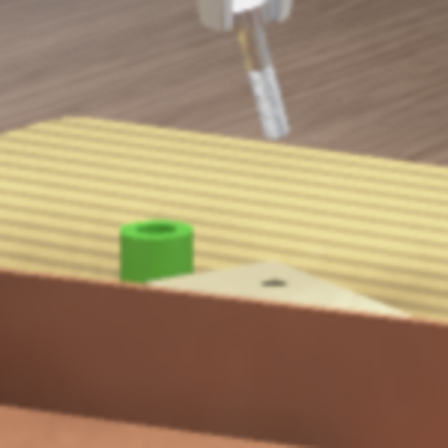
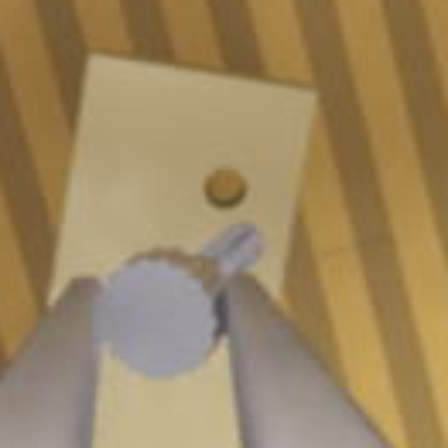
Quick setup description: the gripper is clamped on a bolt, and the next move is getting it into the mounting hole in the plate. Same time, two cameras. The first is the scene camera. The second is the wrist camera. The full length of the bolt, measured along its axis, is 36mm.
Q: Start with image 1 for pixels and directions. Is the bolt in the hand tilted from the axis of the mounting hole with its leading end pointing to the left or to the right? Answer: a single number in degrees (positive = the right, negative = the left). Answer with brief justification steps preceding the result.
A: Leading end at (277, 133)
30 mm back along its center line: (247, 20)
If it were straight, that would be at (276, 7)
The difference has a component of 29.2 px to the left
At about 4.32 px/mm, that's 29.2 / 4.32 = 6.8 mm
Its back end leans asin(6.8 / 30) = 13° that way, so its leading end points to the right
Final answer: 13
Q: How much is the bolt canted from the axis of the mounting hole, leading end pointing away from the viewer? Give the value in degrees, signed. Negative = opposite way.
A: 14
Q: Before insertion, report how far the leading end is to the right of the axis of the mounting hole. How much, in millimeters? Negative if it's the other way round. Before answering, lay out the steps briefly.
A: Leading end at (277, 133), mounting hole at (273, 283)
Gap along the axis ≈ 36.5 mm
Pushed straight in, it lands at (277, 283)
Its miss has a component of 3.6 px to the right
Scale that way ≈ 4.21 px/mm
Offset = 3.6 / 4.21 = 0.9 mm
Final answer: 0.9
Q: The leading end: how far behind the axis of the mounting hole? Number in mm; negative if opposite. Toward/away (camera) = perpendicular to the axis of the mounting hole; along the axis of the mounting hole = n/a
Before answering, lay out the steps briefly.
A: Leading end at (277, 133), mounting hole at (273, 283)
Gap along the axis ≈ 36.5 mm
Pushed straight in, it lands at (277, 283)
Its miss has a component of 0.4 px away from the viewer
Scale that way ≈ 1.14 px/mm
Offset = 0.4 / 1.14 = 0.4 mm
Final answer: 0.4
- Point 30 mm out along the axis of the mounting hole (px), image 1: (273, 160)
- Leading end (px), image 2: (244, 242)
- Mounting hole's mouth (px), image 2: (225, 188)
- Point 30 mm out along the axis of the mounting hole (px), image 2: (235, 230)
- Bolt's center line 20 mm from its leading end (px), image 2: (198, 282)
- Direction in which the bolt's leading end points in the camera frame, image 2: [0.34, -0.18, 0.92]
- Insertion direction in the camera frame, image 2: [0.01, -0.16, 0.99]
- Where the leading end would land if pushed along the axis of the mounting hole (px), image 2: (230, 190)
